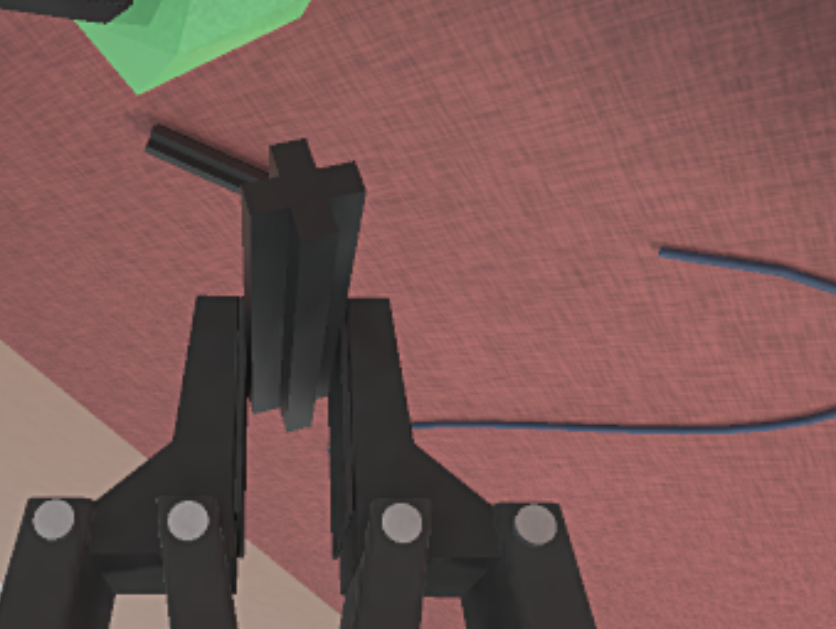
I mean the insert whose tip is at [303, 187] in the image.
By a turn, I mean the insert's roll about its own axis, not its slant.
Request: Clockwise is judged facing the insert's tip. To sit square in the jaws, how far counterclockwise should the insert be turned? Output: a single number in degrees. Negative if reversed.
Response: -15.1
